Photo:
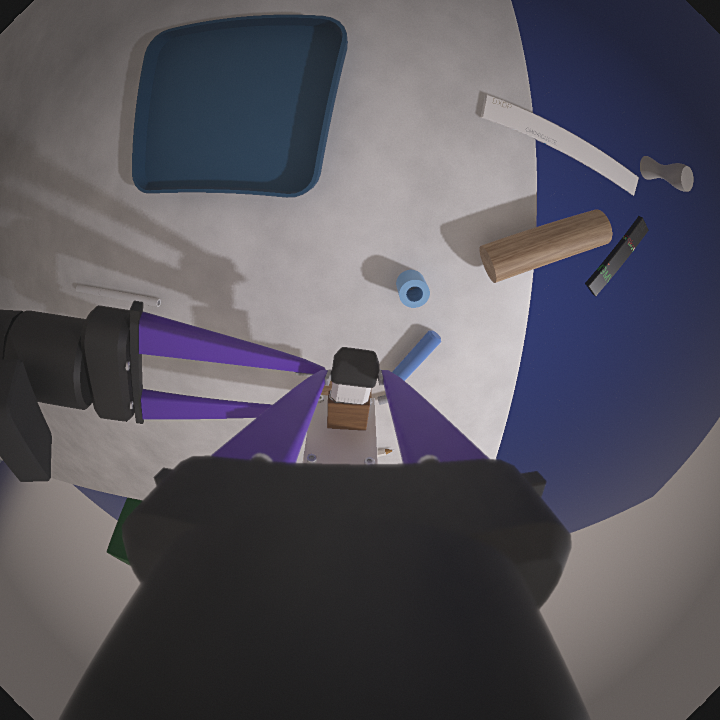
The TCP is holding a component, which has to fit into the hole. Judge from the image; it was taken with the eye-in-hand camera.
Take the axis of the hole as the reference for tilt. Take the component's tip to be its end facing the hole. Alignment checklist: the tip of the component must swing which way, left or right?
right

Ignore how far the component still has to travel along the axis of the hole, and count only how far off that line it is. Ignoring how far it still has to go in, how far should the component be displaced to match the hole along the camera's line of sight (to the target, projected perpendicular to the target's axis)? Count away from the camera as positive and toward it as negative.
+4 mm

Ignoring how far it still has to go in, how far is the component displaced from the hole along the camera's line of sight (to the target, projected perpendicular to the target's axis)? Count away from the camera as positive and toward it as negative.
-4 mm
